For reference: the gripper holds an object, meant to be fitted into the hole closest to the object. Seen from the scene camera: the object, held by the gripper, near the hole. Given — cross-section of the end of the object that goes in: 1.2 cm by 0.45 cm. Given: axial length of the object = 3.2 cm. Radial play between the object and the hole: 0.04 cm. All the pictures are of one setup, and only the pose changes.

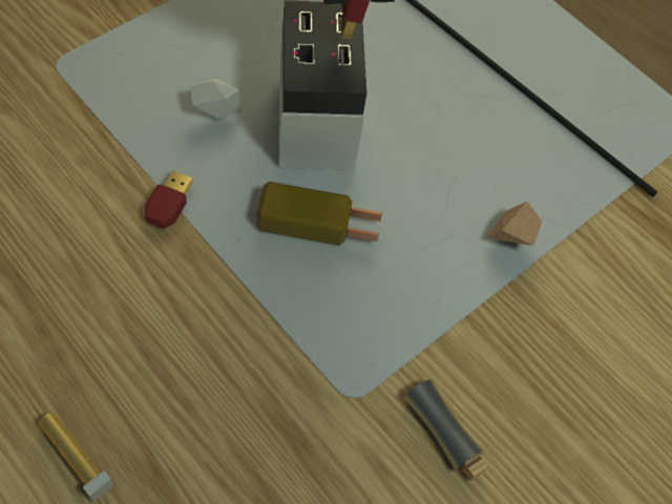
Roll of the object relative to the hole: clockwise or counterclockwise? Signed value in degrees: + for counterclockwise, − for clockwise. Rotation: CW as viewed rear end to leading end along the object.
0.2

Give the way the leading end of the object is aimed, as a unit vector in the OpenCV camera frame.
[-0.25, 0.60, 0.76]

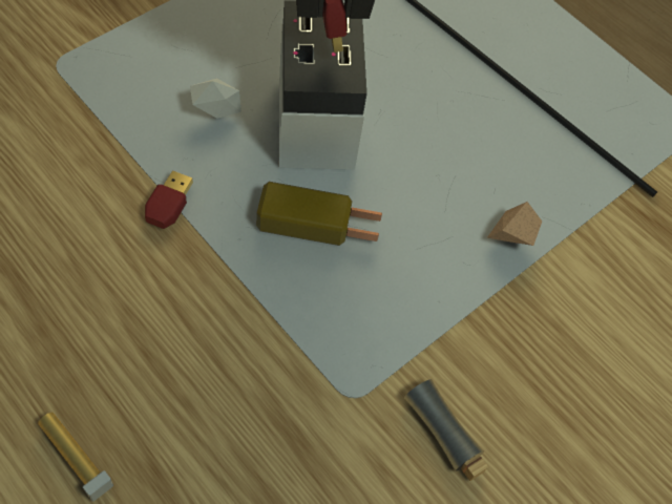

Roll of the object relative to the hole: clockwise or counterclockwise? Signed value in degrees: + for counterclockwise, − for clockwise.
6.7

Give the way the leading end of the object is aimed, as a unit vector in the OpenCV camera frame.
[0.07, 0.51, 0.86]

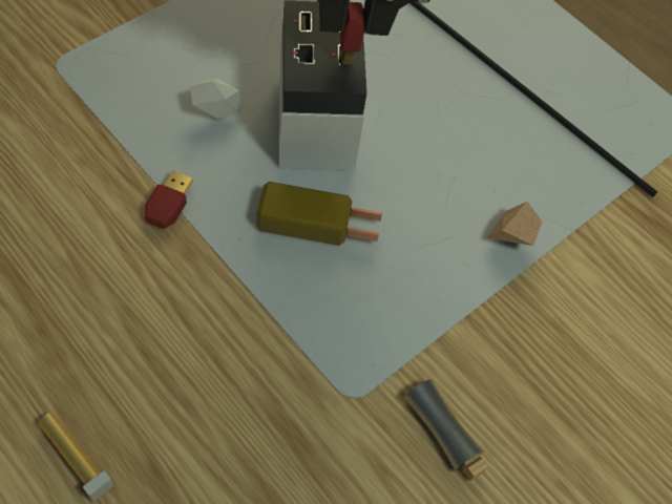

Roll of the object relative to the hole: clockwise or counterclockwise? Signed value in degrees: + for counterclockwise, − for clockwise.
0.0

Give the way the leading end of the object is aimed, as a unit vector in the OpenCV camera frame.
[-0.12, 0.47, 0.87]

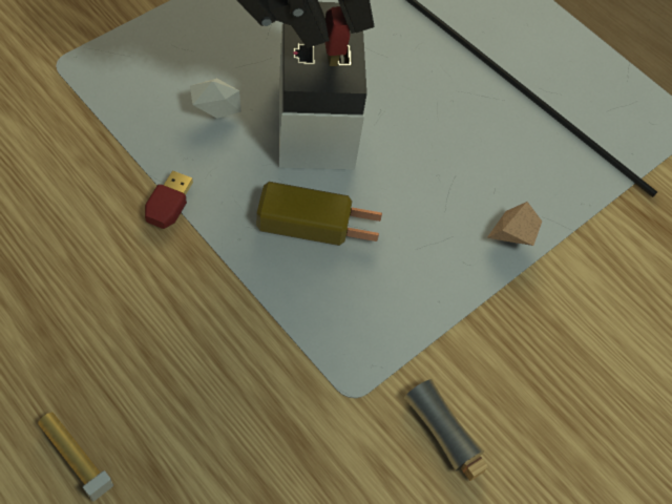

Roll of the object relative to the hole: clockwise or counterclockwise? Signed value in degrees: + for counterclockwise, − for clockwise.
7.1

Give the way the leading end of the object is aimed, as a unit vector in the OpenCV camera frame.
[-0.11, 0.40, 0.91]
